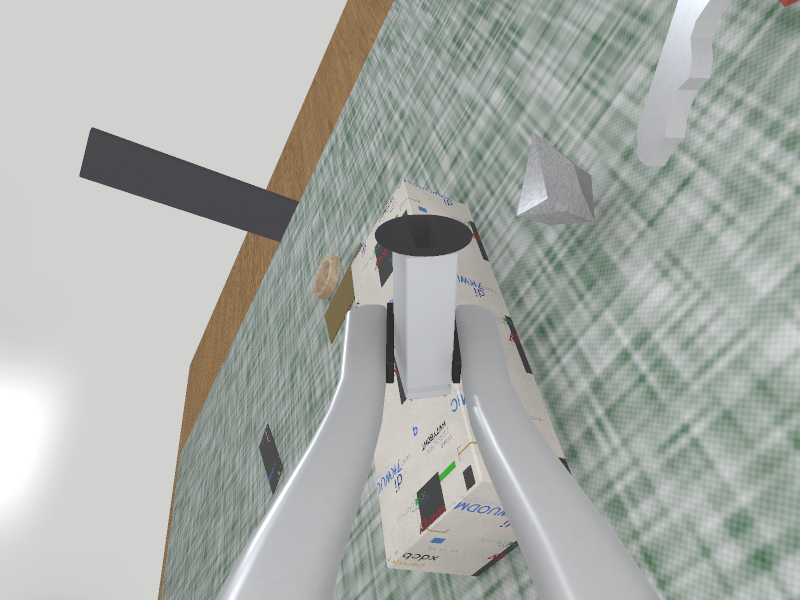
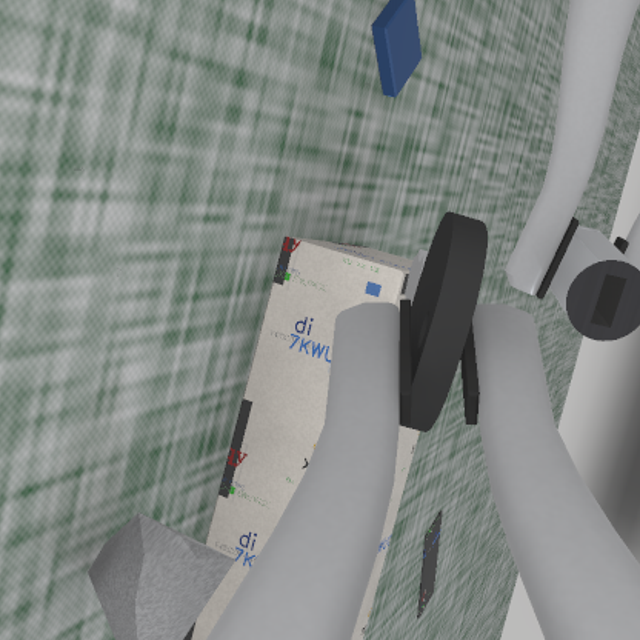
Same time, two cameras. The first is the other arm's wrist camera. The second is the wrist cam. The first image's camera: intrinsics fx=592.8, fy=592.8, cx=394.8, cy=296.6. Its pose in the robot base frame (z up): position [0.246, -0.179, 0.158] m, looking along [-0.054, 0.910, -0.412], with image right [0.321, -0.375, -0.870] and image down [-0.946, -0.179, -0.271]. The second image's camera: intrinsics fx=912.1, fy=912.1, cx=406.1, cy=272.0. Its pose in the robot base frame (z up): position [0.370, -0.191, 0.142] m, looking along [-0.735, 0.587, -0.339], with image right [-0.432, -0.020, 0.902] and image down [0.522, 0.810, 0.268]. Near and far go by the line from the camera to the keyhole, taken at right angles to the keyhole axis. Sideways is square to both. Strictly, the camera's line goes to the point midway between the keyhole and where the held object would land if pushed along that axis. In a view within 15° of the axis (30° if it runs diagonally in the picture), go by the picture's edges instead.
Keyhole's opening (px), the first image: [423, 234]
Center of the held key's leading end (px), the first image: [651, 162]
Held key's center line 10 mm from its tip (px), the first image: [676, 89]
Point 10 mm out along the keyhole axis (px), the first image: [424, 165]
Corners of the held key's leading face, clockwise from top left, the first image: [638, 158], [656, 158], [664, 166], [645, 166]
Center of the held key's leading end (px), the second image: [420, 267]
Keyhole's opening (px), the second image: [608, 301]
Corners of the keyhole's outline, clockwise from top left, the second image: [606, 273], [626, 278], [610, 327], [590, 323]
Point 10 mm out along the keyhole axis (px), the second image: [626, 323]
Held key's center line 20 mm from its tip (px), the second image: [428, 295]
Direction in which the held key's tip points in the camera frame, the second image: [-0.04, -0.18, 0.98]
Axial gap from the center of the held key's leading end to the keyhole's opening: 9 mm
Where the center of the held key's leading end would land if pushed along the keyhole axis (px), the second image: [416, 251]
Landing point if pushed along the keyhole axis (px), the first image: [638, 219]
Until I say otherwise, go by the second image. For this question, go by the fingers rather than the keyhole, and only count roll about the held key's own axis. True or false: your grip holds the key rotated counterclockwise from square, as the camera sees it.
False
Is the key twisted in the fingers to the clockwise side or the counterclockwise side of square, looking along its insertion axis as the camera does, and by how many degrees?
the clockwise side, 15.7 degrees
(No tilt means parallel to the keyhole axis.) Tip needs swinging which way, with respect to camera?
Toward the camera.
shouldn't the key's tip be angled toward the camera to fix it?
yes
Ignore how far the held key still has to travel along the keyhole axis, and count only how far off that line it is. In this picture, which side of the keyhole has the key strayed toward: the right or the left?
It has strayed toward the left.
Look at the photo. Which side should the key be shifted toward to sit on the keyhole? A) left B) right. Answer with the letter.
B
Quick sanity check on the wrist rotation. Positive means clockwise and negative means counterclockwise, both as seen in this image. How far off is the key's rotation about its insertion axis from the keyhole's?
2.7°
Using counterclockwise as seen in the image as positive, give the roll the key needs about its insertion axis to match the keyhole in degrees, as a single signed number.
2.7
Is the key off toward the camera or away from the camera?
toward the camera
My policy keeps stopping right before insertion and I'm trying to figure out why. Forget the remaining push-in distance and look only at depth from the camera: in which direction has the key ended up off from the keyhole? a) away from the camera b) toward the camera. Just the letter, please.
b
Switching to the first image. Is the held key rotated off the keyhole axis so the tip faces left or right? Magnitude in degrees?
5.4° left
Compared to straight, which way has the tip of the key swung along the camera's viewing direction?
Away from the camera
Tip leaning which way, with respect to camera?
Away from the camera.
